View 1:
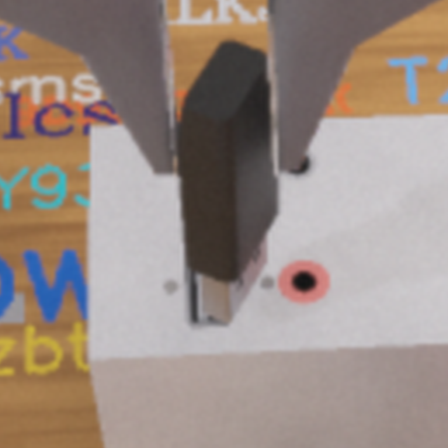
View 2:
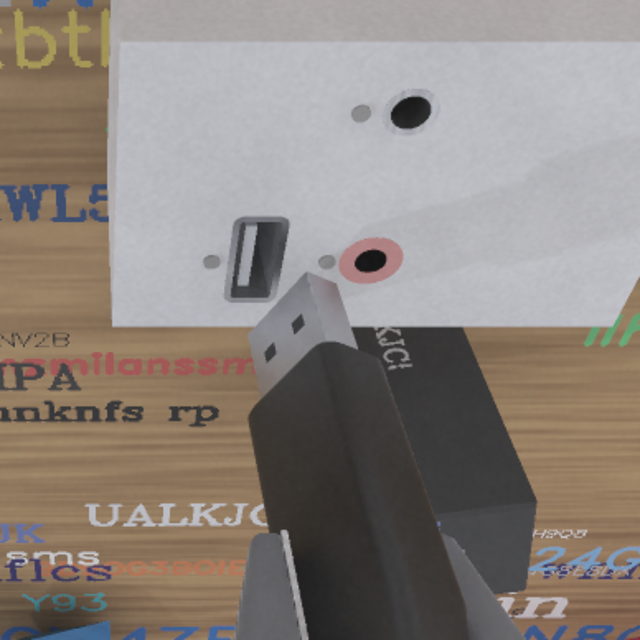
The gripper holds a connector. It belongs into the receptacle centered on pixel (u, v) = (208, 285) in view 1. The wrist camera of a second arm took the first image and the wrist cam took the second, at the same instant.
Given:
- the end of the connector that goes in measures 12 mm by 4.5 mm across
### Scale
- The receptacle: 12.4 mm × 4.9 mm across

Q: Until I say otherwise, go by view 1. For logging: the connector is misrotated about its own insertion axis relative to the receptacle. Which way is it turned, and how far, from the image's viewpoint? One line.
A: clockwise 28 degrees

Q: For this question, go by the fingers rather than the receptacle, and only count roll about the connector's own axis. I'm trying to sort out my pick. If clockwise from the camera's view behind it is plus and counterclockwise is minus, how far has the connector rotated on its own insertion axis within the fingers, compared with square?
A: 28°

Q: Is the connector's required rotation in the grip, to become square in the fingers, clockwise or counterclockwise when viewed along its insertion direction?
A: Counterclockwise

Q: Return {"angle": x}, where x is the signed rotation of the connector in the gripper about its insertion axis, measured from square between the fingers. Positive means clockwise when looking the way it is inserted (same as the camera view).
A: {"angle": 28}

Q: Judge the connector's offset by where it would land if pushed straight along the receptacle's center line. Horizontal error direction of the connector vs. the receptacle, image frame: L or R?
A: R

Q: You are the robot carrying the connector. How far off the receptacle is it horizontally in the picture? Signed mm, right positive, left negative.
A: +4 mm

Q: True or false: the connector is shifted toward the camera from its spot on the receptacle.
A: True
